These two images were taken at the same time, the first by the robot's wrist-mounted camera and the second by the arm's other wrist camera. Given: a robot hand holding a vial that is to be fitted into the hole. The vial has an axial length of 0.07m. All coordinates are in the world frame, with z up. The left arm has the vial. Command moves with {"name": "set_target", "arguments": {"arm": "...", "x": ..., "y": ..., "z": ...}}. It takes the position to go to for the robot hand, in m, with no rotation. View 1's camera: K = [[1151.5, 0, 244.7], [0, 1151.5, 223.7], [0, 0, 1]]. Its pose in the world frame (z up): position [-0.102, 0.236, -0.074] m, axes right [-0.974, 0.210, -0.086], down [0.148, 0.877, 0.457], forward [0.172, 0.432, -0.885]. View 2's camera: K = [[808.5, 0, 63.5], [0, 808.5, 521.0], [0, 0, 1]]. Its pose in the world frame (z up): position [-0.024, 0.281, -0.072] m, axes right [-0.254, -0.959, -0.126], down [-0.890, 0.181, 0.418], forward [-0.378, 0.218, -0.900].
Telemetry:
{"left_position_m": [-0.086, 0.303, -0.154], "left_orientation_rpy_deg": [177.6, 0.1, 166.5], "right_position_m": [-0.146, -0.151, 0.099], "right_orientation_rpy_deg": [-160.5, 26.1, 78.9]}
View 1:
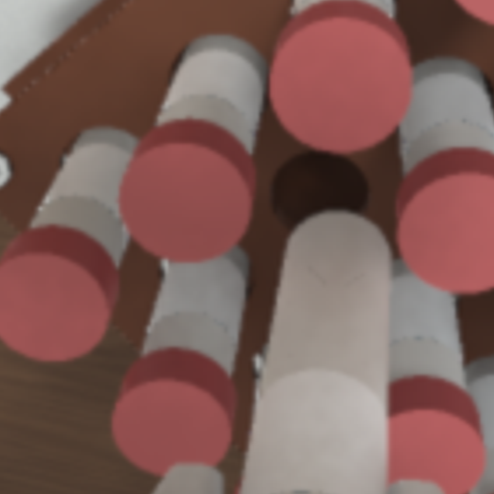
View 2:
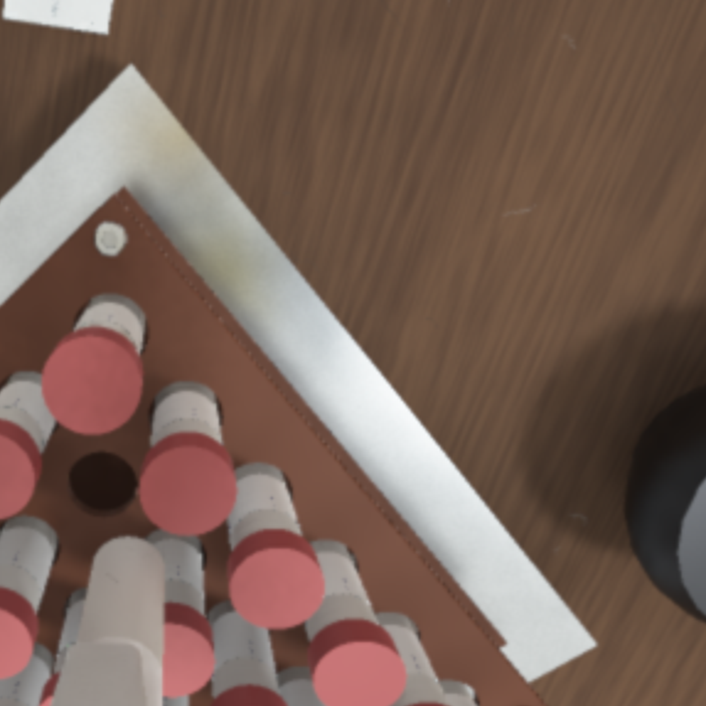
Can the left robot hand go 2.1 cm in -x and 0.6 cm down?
{"name": "set_target", "arguments": {"arm": "left", "x": -0.107, "y": 0.303, "z": -0.160}}

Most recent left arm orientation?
[177.6, 0.1, 166.5]
